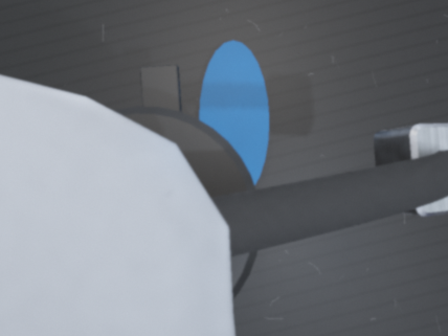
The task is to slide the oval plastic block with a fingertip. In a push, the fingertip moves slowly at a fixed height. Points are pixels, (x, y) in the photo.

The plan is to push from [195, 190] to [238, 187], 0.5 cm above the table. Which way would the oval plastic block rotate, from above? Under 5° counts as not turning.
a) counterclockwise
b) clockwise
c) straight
a
